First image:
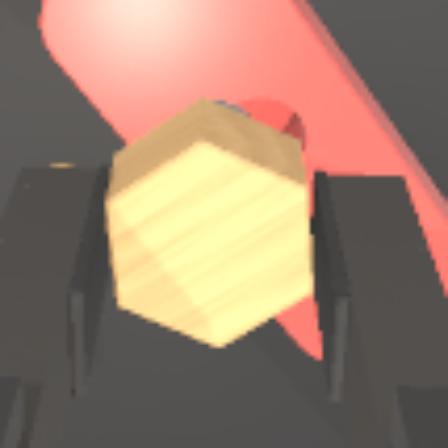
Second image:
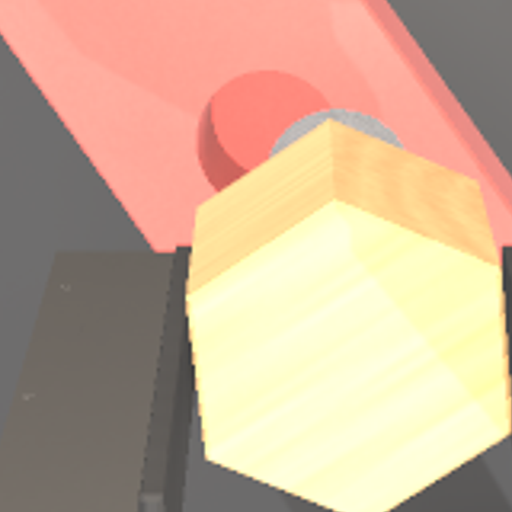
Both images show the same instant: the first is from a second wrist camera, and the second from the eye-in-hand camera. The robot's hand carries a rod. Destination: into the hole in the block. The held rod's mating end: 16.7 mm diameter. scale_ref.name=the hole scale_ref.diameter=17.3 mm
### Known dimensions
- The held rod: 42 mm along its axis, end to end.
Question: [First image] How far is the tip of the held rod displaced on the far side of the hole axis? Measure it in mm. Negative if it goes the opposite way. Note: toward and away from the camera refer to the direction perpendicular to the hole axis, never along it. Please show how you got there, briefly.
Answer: The first image: leading end at x=212, y=141, hole at x=258, y=141
The second image: leading end at x=337, y=169, hole at x=268, y=142
Let g be the gap along the axis, d the offset away from the first image's camera, and s the offset to the right in the first image
s ≈ -7.8 mm
In the first image it looks -1.6 mm out along the axis: 0.51 g + 0.86 d + 0.03 s = -1.6
In the second image it looks 0.2 mm out along the axis: 0.27 g - 0.83 d + 0.48 s = 0.2
Solving: g = 3.4 mm, d = -3.6 mm
=> -3.6
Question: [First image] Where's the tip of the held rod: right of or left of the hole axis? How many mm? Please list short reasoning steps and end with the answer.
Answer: Leading end at x=212, y=141, hole at x=258, y=141
Gap along the axis ≈ 3.4 mm
Pushed straight in, it lands at x=211, y=131
Its miss has a component of 44.5 px left
Scale that way ≈ 5.69 px/mm
Offset = 44.5 / 5.69 = 7.8 mm
=> left, 7.8 mm
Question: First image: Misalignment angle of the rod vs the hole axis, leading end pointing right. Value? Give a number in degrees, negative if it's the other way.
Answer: 3
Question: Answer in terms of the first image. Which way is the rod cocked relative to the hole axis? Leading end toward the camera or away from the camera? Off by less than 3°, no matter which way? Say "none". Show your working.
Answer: Leading end at x=212, y=141
30 mm back along its center line: x=211, y=213
If it were straight, that would be at x=227, y=239
The difference has a component of 27.0 px toward the camera
At about 5.5 px/mm, that's 27.0 / 5.5 = 4.9 mm
Its tail end leans asin(4.9 / 30) = 9° that way, so its leading end points away from the camera
=> away
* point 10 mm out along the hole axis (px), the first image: x=264, y=170
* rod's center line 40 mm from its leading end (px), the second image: x=350, y=355
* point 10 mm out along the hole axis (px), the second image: x=260, y=165
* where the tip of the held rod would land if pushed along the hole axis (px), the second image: x=339, y=161
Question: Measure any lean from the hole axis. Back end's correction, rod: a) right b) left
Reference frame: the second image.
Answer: b
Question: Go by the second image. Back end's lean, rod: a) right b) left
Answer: a
